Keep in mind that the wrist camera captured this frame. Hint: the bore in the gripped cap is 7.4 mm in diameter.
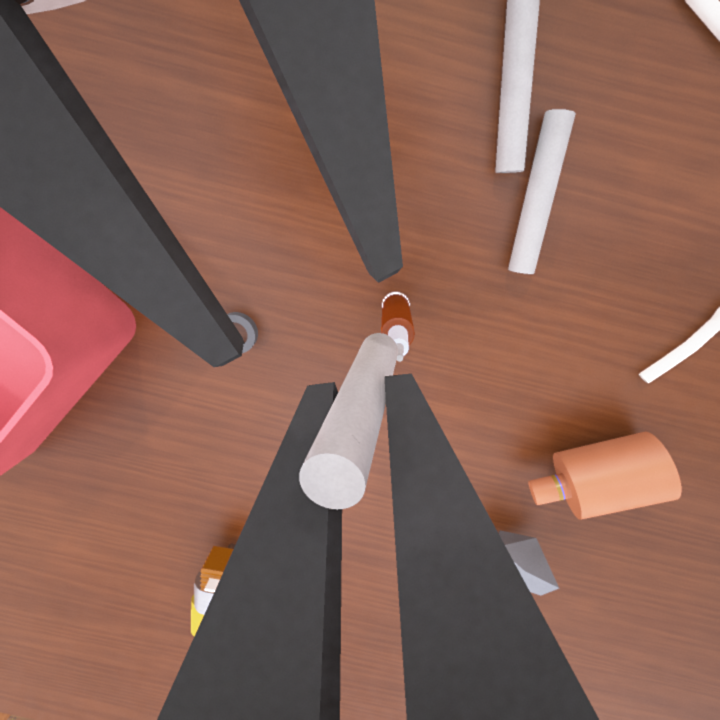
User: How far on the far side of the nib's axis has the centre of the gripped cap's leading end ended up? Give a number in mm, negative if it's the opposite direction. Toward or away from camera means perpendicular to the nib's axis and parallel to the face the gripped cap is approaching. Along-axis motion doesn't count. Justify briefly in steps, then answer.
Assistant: Leading end at [379, 350], nib at [399, 358]
Gap along the axis ≈ 6.1 mm
Pushed straight on, it lands at [380, 343]
Its miss has a component of 15.3 px nearer to the camera
Scale that way ≈ 3.21 px/mm
Offset = 15.3 / 3.21 = 4.8 mm
Final answer: -4.8
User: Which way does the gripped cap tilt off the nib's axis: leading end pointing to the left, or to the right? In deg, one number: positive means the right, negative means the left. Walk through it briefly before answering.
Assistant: Leading end at [379, 350]
50 mm back along its center line: [341, 455]
If it were straight, that would be at [374, 453]
The difference has a component of 32.8 px to the left
At about 6.02 px/mm, that's 32.8 / 6.02 = 5.4 mm
Its tail end leans asin(5.4 / 50) = 6° that way, so its leading end points to the right
Final answer: 6
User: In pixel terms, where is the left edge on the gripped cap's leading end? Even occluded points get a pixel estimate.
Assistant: [361, 349]
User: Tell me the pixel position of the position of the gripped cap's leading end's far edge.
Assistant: [380, 367]
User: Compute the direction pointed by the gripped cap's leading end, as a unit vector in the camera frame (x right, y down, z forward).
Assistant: [0.17, -0.37, 0.91]
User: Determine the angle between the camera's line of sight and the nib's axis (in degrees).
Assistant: 21
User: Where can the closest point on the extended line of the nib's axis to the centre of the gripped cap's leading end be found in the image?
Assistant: [400, 365]
